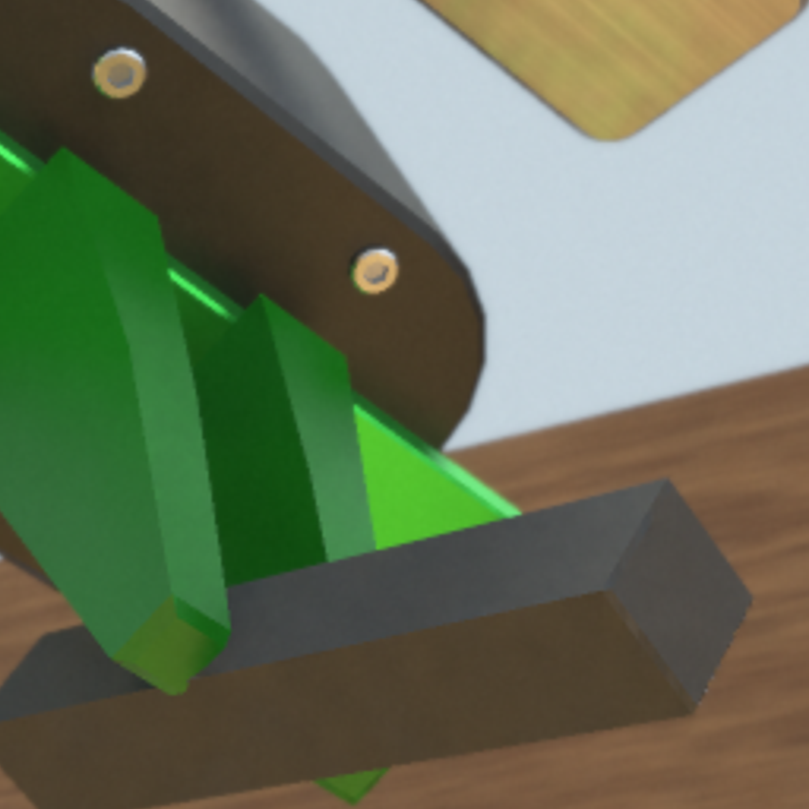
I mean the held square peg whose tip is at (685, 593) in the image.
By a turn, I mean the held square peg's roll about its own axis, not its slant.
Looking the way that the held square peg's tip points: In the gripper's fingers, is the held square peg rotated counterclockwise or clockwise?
counterclockwise

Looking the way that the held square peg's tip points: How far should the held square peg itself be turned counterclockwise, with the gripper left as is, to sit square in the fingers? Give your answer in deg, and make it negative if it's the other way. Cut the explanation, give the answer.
-18.4
